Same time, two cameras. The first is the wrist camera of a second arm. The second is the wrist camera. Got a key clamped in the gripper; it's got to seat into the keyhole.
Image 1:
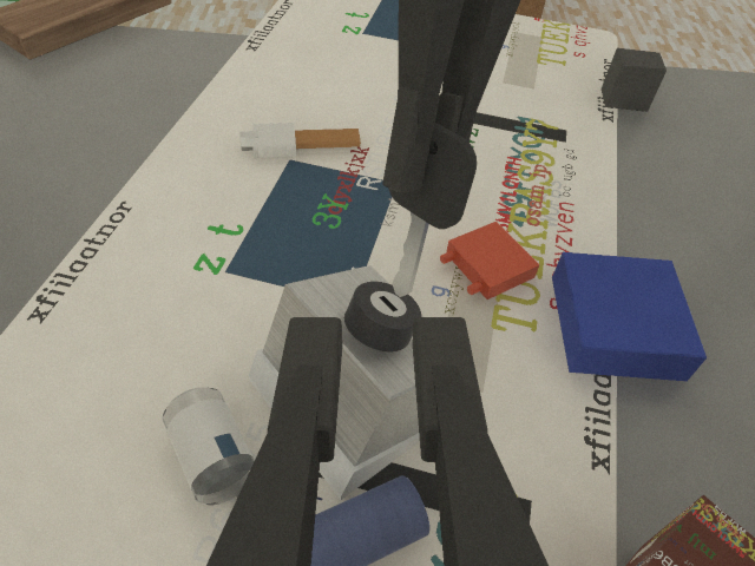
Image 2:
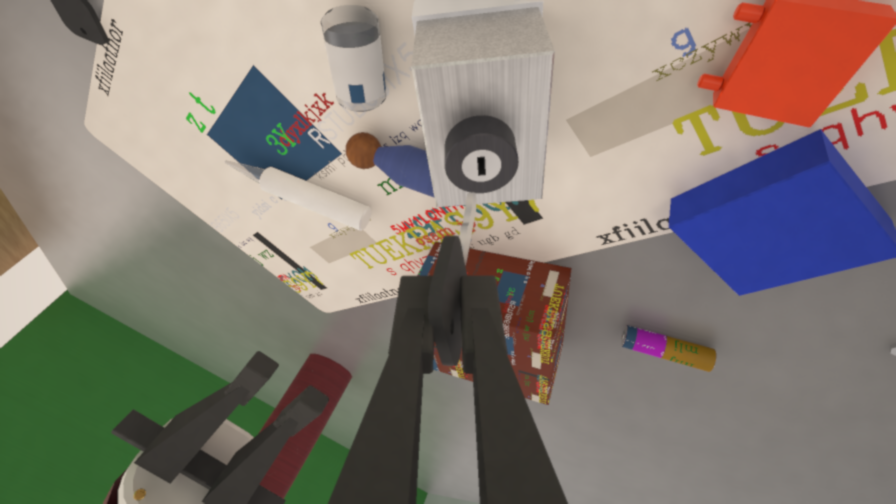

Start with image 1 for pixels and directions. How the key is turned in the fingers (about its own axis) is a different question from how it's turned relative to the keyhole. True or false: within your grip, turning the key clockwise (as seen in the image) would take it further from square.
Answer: False
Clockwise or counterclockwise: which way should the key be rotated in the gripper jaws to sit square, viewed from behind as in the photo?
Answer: Clockwise
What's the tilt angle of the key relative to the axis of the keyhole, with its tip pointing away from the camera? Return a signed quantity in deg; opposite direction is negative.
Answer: 5
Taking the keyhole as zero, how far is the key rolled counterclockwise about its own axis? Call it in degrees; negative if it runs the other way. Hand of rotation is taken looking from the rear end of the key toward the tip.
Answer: 3
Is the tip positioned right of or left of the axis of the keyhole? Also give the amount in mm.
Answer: right, 2.1 mm
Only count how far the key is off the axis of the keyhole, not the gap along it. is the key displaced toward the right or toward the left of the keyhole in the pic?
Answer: toward the right
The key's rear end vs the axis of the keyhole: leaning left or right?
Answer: left
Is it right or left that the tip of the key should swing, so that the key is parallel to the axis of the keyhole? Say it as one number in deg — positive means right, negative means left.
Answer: -9
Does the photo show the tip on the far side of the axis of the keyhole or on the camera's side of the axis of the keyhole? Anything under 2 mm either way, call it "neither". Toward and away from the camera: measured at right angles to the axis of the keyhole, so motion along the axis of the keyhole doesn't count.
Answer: camera's side
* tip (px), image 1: (399, 294)
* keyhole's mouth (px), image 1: (388, 303)
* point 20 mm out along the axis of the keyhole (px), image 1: (409, 258)
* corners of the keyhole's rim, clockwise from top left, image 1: (378, 297), (383, 295), (398, 310), (393, 311)
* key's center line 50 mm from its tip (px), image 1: (432, 158)
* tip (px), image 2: (472, 195)
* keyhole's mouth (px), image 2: (481, 166)
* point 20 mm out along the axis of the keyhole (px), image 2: (484, 206)
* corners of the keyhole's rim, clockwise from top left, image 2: (476, 156), (485, 156), (486, 175), (478, 175)
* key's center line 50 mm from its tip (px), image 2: (448, 314)
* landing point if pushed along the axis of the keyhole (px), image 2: (471, 178)
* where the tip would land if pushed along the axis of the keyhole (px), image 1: (390, 314)
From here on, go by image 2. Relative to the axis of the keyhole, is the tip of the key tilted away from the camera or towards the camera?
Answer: away
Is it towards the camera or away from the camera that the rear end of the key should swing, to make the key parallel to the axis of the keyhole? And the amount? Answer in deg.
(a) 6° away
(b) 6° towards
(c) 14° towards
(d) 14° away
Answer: a
